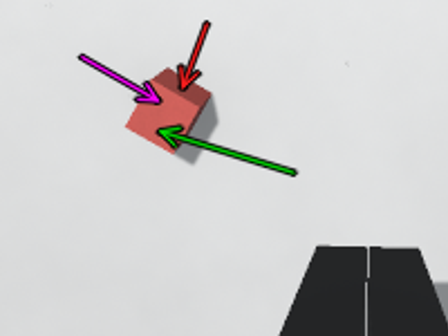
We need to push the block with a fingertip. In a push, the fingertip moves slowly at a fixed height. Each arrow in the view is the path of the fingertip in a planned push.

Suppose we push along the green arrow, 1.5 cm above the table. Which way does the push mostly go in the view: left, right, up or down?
left

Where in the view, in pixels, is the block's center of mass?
[170, 109]

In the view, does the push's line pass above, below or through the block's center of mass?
Below it

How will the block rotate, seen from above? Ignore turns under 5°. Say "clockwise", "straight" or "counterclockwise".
clockwise
